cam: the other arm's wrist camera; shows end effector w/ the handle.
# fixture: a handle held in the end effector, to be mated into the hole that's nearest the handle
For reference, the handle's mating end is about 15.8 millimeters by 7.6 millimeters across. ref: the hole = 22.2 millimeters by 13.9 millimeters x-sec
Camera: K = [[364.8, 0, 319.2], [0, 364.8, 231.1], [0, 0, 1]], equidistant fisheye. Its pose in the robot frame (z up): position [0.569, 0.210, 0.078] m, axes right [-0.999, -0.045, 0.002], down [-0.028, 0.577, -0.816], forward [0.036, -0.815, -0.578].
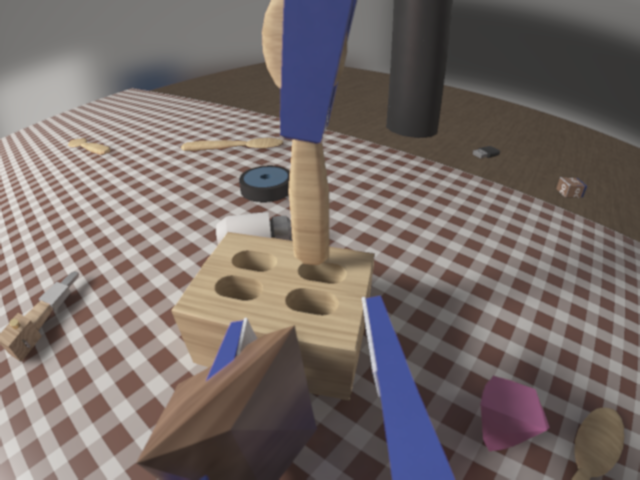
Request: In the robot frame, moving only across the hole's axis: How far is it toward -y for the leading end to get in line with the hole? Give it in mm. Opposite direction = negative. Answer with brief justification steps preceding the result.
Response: Move to the right ≈ 4.5 mm, along [-1.00, -0.05, 0.00]
Move further from the camera ≈ -4.1 mm, along [0.05, -1.00, 0.00]
y: 4.5 × -0.05 + -4.1 × -1.0 = 3.9 mm
Answer: -3.9

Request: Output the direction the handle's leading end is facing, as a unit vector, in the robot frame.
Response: [-0.01, -0.06, -1.00]

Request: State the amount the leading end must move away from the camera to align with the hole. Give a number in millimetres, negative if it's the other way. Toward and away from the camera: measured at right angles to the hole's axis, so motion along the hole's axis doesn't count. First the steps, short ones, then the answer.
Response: Leading end at (311, 261), hole at (321, 271)
Gap along the axis ≈ 2.9 mm
Pushed straight in, it lands at (311, 265)
Its miss has a component of 6.0 px further from the camera
Scale that way ≈ 1.46 px/mm
Offset = 6.0 / 1.46 = 4.1 mm
Answer: -4.1

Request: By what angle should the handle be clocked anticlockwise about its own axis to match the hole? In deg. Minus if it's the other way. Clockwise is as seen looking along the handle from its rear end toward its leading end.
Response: -4

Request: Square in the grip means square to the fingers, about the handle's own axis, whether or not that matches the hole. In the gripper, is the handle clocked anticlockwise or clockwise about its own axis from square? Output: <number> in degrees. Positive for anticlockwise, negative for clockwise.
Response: 0

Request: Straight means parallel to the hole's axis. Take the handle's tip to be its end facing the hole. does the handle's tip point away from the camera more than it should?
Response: yes

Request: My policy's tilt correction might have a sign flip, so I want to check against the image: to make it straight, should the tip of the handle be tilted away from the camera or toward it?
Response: The tip should be tilted toward the camera.

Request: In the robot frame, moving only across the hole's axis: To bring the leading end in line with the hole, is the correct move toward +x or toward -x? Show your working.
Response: Move to the right ≈ 4.5 mm, along [-1.00, -0.05, 0.00]
Move further from the camera ≈ -4.1 mm, along [0.05, -1.00, 0.00]
x: 4.5 × -1.0 + -4.1 × 0.05 = -4.7 mm
Answer: -x

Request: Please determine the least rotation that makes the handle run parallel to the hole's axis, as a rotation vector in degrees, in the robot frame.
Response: [3, -1, 0]

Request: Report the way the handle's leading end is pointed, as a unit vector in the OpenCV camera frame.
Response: [0.01, 0.78, 0.62]

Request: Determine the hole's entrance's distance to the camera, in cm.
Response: 16.3 cm

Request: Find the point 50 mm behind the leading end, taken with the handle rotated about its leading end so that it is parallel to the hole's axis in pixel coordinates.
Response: (310, 158)

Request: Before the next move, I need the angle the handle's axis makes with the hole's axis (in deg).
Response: 3°
